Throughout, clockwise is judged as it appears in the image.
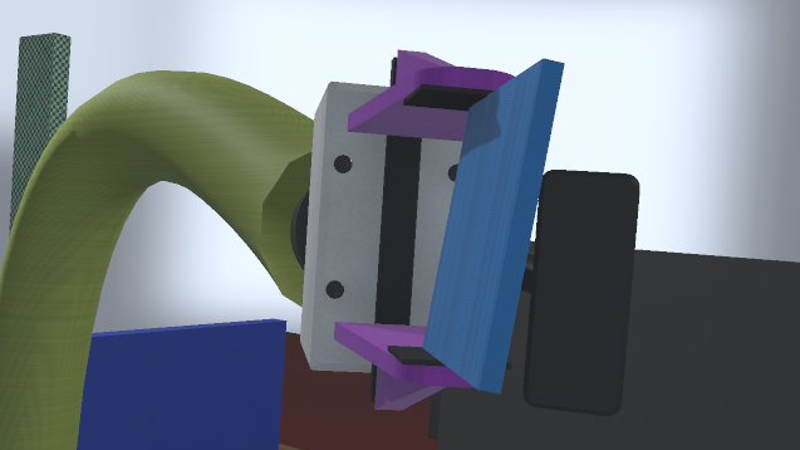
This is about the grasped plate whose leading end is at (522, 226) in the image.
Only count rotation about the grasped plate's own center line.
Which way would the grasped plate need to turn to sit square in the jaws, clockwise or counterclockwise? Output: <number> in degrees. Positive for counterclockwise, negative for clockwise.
7
